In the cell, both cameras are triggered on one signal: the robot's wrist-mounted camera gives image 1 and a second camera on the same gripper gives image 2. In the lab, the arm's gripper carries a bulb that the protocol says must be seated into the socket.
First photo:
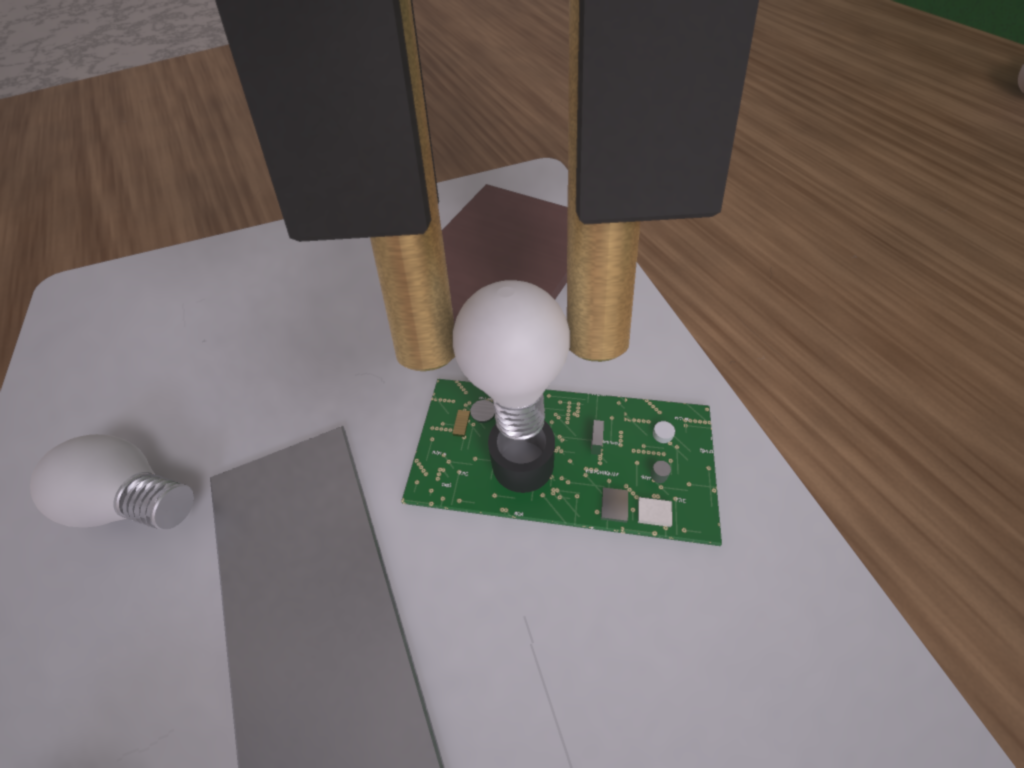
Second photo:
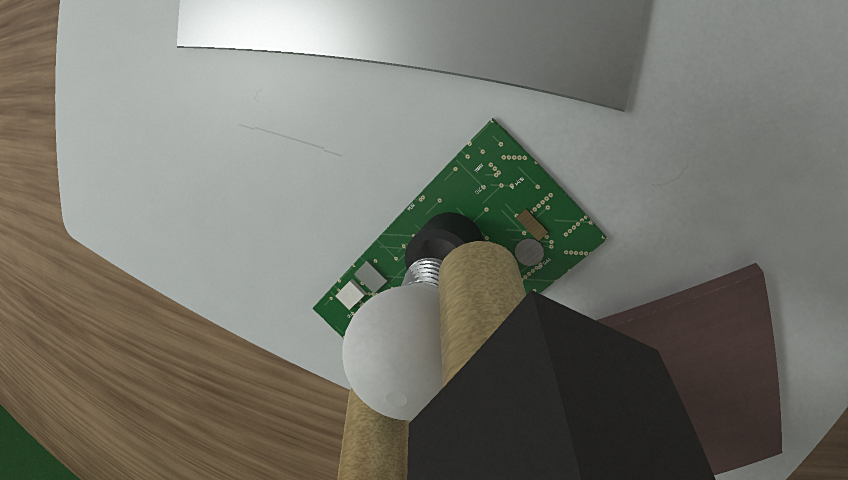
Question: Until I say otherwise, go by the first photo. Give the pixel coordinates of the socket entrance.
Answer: (521, 441)
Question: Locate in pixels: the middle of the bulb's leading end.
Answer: (520, 421)
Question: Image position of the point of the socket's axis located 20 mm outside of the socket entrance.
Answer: (518, 398)
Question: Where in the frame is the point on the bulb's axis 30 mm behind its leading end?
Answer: (509, 326)
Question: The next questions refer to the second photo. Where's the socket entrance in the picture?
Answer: (438, 262)
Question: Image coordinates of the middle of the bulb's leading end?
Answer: (431, 279)
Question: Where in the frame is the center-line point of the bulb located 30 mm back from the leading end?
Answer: (406, 365)
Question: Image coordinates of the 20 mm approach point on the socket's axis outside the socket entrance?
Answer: (411, 302)
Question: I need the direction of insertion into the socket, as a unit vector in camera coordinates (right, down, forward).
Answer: [0.30, -0.36, 0.88]
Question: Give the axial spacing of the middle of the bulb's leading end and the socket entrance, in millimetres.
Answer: 8.1 mm
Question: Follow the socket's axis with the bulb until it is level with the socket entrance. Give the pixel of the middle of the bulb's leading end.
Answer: (441, 265)
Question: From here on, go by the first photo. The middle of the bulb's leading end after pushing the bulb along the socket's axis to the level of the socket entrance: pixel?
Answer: (521, 437)
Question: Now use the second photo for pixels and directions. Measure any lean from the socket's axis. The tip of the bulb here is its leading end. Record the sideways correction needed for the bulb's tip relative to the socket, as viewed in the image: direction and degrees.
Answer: Right, 9°
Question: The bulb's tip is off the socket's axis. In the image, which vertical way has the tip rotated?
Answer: Up
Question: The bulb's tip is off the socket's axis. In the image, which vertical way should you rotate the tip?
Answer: Down
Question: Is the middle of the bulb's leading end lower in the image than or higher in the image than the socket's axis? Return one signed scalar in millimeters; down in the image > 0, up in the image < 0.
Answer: +0.6
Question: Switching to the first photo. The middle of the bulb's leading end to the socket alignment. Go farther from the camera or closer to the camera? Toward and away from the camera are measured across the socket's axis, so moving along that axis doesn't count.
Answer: Closer
